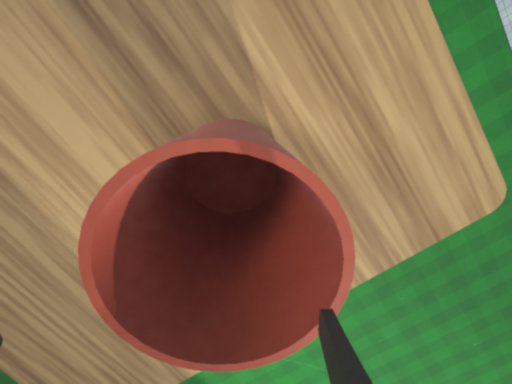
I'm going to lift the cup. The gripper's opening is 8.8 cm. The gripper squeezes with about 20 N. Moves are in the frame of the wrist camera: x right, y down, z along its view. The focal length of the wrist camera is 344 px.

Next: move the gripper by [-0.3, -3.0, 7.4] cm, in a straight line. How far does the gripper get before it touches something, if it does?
About 3.7 cm
